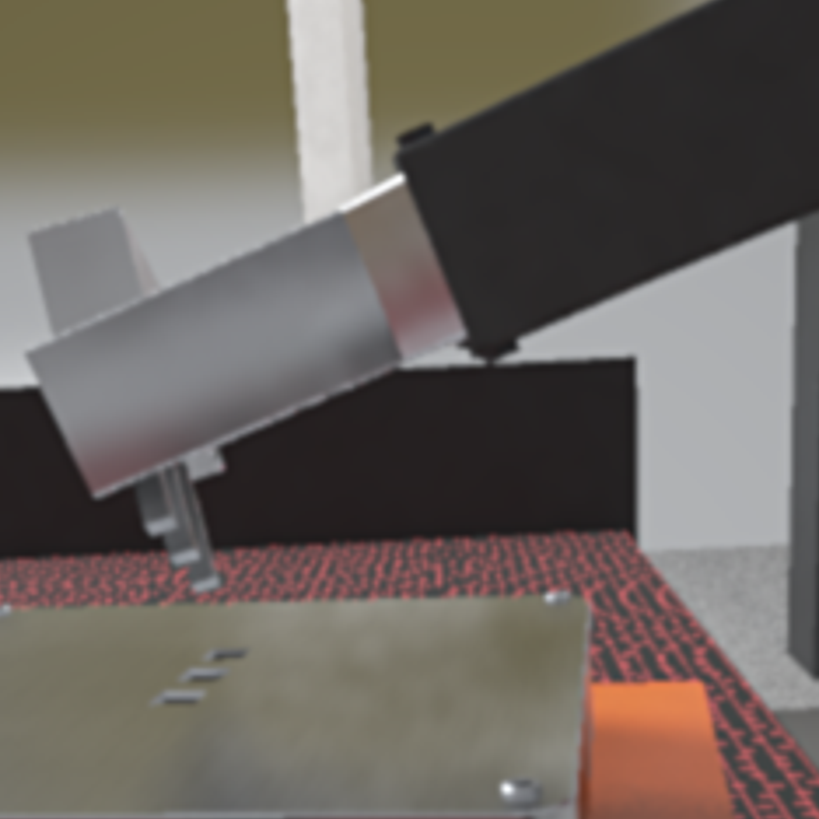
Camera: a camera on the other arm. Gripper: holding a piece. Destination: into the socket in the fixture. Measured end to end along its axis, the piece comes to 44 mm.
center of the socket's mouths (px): (204, 674)
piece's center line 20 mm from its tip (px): (151, 432)
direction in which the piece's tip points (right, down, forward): [0.29, 0.93, -0.25]
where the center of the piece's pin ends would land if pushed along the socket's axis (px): (197, 674)
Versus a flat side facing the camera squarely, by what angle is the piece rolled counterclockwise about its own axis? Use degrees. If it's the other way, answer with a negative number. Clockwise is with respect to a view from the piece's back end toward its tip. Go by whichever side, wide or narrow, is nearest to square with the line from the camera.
-9
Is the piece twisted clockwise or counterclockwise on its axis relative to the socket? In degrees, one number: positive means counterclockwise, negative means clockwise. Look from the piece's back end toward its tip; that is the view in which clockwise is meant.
8
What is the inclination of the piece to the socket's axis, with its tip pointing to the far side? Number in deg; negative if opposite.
-33
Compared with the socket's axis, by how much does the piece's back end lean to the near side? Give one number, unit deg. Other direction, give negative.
-33
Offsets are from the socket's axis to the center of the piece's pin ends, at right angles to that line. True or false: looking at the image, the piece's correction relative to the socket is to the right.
True
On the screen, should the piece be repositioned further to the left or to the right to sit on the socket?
It should be repositioned further to the right.
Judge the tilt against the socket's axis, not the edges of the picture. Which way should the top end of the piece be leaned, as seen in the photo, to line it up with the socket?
Right
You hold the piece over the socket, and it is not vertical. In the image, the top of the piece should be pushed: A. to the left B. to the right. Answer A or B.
B
